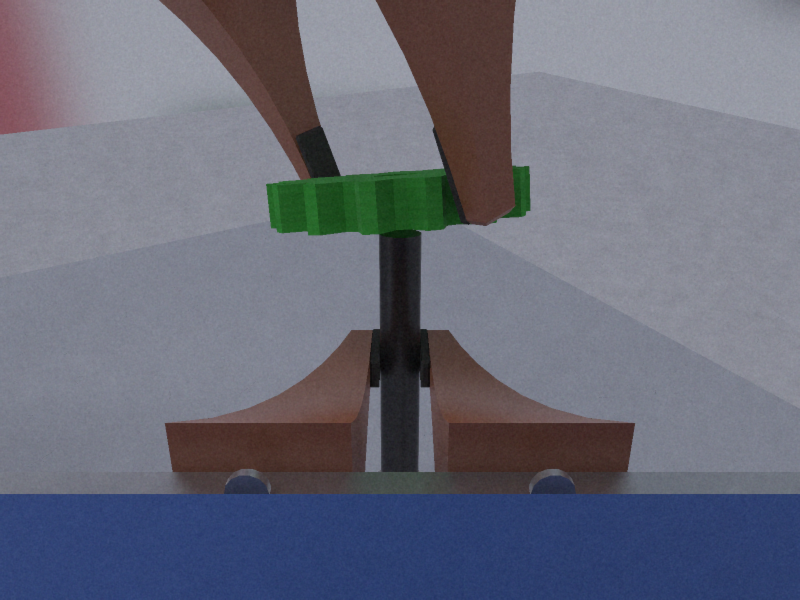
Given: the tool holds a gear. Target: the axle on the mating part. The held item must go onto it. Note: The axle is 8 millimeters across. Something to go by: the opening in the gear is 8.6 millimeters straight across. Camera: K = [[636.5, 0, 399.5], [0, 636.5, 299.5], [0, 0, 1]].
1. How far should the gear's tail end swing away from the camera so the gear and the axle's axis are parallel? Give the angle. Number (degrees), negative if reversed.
-6

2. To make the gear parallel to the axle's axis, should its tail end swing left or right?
Right
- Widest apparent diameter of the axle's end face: 42 px
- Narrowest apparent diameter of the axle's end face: 9 px
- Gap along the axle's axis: 3 mm
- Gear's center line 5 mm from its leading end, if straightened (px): (400, 190)
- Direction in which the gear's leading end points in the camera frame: [0.07, 0.97, 0.22]
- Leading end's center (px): (400, 217)

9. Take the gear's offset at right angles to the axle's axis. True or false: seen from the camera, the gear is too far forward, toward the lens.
True
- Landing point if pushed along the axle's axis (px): (400, 235)
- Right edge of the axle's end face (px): (421, 233)
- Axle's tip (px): (400, 233)
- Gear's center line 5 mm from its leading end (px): (398, 190)
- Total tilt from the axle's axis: 7°
